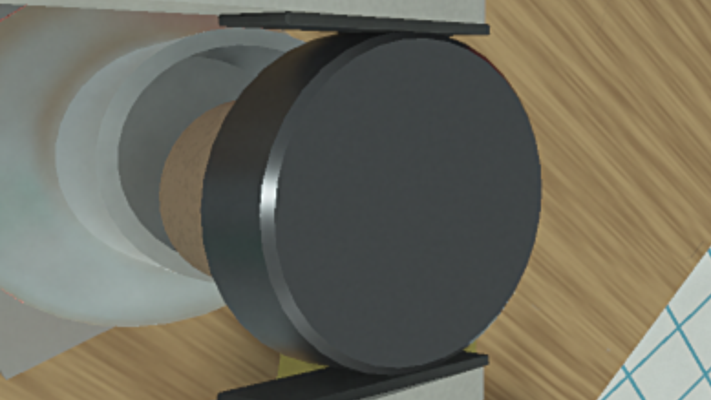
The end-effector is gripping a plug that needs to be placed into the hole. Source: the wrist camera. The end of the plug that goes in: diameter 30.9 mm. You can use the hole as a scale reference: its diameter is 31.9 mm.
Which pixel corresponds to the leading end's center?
(250,189)
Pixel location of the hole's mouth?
(246,155)
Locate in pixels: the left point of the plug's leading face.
(159,194)
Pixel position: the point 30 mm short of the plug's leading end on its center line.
(399,199)
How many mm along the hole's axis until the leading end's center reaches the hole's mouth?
Unclear from nearly end-on: probably 3 to 23 mm. A side view would help.
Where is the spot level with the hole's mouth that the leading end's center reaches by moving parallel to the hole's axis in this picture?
(239,188)
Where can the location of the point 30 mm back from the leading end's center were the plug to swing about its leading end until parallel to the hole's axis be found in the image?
(319,197)
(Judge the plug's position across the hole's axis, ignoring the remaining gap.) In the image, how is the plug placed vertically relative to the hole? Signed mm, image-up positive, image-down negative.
-4.8 mm
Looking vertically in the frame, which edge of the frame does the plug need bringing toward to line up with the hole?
The top edge
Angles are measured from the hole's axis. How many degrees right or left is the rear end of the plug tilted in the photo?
20° right.
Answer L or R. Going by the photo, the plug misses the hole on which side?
L
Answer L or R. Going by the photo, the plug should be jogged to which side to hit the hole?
R
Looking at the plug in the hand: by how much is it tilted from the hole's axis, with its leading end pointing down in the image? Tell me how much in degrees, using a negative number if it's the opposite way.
-1
